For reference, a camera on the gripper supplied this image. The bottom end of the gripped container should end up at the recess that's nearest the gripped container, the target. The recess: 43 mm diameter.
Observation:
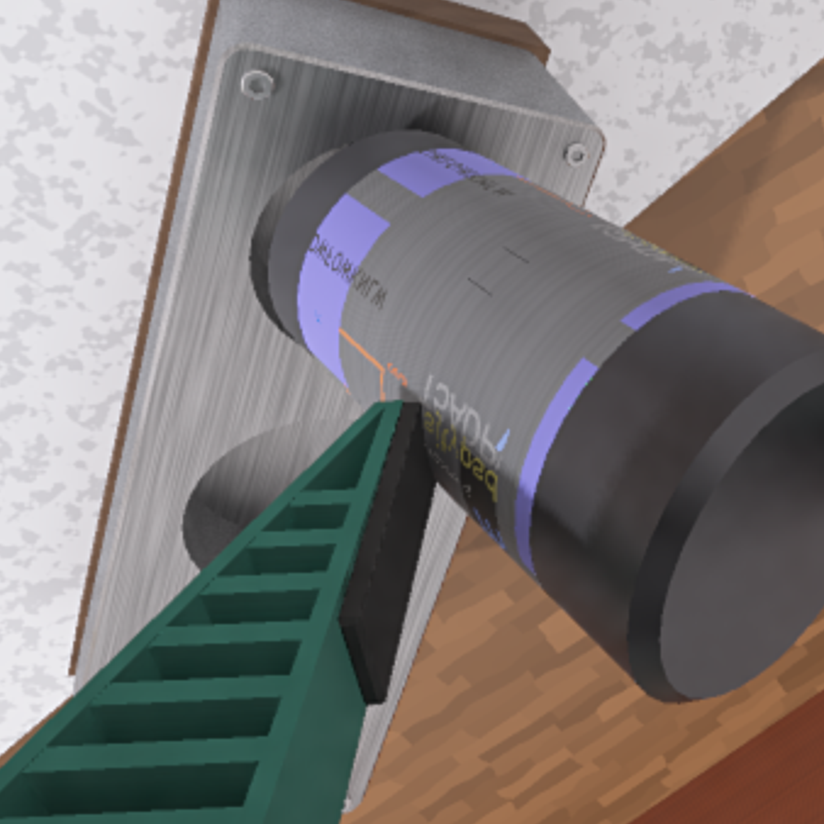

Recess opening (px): (389, 256)
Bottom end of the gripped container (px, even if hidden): (386, 245)
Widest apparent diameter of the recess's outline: 267 px
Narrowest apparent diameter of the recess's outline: 222 px
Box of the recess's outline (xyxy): [249, 138, 514, 363]
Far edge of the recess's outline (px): (417, 356)
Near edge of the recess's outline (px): (356, 142)
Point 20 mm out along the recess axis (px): (407, 321)
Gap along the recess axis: 8 mm
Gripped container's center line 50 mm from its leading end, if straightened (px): (447, 457)
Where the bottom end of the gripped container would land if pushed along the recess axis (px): (380, 222)
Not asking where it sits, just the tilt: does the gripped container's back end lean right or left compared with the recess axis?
Right
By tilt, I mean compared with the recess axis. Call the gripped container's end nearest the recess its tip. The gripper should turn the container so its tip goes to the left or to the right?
So the tip goes to the right.
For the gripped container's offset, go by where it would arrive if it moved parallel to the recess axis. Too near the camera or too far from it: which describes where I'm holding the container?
Too near the camera.
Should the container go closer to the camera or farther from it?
Farther
